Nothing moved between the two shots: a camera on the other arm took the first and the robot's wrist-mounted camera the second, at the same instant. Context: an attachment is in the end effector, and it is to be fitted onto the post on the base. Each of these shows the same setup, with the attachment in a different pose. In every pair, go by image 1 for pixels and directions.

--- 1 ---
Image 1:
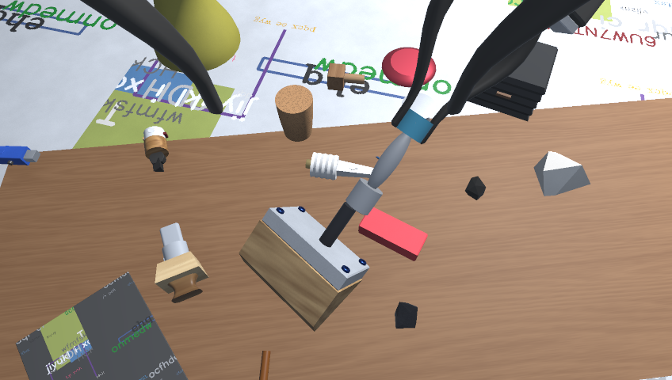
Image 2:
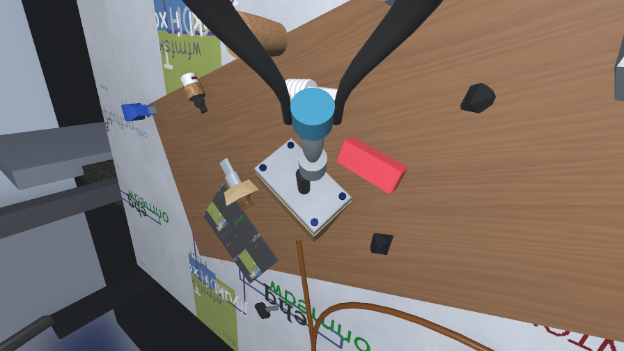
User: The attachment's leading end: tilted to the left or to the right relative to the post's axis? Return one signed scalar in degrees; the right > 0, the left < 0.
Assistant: 0

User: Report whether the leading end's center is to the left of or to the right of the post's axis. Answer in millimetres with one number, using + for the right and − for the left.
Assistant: 3.9

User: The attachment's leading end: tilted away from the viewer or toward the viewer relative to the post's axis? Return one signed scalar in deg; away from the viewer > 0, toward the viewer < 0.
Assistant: 0

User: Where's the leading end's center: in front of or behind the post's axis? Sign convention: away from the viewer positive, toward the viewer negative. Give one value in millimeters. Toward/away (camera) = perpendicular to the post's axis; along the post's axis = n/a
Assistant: 6.8
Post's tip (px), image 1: (350, 206)
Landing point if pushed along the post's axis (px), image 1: (356, 207)

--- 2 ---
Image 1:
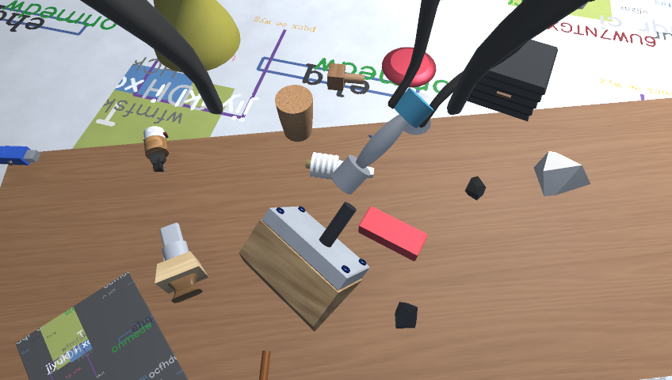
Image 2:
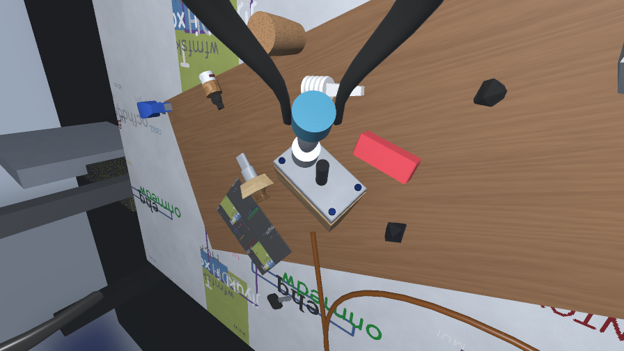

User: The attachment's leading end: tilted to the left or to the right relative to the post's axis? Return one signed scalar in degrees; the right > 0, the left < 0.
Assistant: -9

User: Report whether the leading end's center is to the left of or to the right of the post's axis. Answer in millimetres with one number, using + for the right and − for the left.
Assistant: -13.2

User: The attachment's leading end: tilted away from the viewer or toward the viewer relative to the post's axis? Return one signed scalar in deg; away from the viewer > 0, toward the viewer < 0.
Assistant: 6

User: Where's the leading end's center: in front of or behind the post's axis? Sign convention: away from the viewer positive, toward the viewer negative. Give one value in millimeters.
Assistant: -2.8
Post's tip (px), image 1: (350, 206)
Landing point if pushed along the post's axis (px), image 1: (333, 196)

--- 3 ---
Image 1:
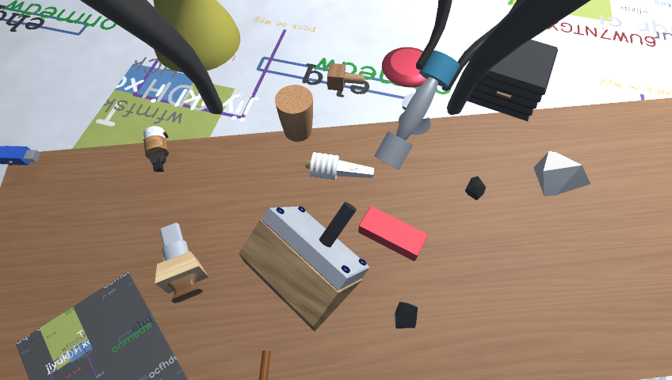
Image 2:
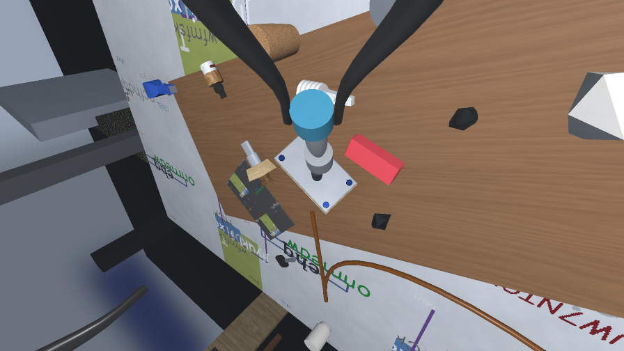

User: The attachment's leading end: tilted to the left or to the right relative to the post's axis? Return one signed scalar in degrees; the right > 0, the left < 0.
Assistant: 6

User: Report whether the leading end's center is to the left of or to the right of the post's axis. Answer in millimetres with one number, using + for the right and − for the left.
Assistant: 3.3

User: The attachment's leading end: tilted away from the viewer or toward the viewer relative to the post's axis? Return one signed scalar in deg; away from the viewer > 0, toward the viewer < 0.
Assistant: -5
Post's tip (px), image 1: (350, 206)
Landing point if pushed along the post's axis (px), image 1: (354, 208)

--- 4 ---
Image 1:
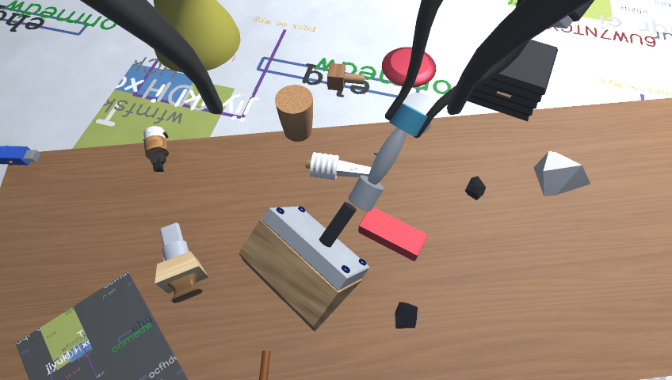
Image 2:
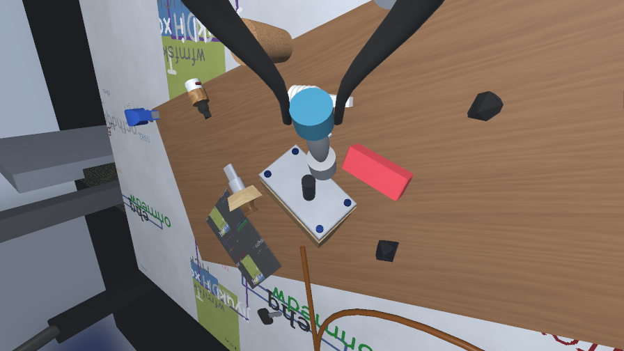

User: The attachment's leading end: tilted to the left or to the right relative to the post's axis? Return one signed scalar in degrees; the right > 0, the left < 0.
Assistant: 5

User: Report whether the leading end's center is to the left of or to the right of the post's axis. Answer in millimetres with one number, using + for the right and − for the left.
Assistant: 4.3

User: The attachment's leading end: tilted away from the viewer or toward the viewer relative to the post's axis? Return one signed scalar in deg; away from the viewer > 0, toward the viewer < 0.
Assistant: 4

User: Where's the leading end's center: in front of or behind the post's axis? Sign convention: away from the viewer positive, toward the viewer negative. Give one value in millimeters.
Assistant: 12.9
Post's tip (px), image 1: (350, 206)
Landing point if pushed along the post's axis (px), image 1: (358, 206)
